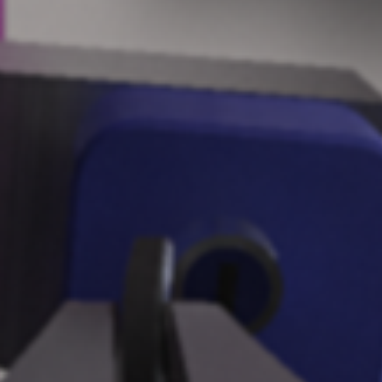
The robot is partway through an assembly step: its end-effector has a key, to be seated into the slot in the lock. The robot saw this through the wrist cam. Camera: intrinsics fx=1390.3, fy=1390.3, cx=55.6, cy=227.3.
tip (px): (161, 259)
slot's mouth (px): (226, 289)
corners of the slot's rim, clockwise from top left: (219, 262), (239, 264), (233, 315), (213, 314)
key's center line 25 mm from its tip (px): (152, 309)
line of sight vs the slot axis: 18.3 degrees
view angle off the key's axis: 16.2 degrees
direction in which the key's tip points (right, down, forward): [0.12, -0.25, 0.96]
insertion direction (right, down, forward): [0.03, -0.26, 0.97]
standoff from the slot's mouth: 6.2 mm
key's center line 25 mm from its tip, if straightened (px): (169, 311)
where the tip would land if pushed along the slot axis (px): (159, 248)
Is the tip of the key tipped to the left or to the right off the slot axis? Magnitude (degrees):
right, 5.1 degrees
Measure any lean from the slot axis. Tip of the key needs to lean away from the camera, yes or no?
No
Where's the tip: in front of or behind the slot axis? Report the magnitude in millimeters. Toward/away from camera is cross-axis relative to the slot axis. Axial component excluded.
in front, 9.0 mm
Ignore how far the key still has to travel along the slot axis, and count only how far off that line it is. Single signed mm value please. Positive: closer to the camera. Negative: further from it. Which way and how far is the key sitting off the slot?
9.0
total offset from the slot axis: 12.7 mm
